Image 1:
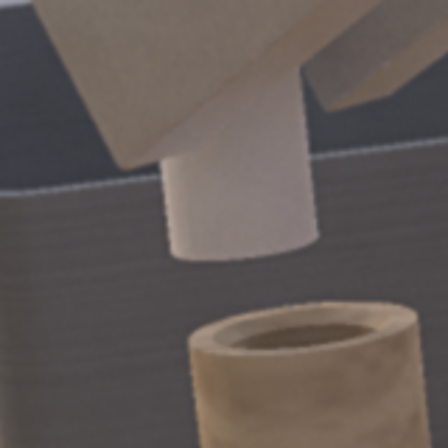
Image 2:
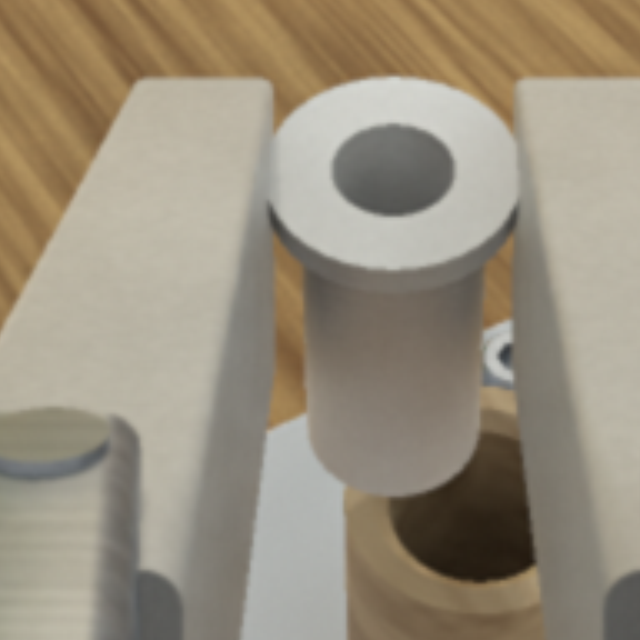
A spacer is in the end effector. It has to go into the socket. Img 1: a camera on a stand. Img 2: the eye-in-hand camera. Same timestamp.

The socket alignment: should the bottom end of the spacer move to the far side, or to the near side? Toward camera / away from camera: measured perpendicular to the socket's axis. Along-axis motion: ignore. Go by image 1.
Far side

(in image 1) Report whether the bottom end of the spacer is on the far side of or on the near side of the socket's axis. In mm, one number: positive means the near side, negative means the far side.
4.2

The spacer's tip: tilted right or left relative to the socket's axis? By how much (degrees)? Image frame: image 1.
0.0°

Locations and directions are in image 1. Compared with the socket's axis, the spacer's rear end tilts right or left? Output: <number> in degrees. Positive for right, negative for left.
0.0

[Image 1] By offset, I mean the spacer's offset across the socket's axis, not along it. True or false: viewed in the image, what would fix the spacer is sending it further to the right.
True

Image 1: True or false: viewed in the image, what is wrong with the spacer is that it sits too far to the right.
False
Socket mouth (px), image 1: (302, 328)
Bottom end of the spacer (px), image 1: (244, 244)
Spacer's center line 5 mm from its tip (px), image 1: (237, 178)
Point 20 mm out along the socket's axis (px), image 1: (273, 69)
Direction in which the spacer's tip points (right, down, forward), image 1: [0.12, 0.97, 0.22]
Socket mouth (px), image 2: (477, 494)
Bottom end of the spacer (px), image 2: (393, 423)
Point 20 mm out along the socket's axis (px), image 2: (484, 296)
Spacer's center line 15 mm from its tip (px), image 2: (393, 267)
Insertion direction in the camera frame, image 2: [0.00, 0.78, 0.62]
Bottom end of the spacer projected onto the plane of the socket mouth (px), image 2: (393, 495)
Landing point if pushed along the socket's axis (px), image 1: (255, 344)

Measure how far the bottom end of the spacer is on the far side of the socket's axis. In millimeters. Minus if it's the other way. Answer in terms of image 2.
-0.2
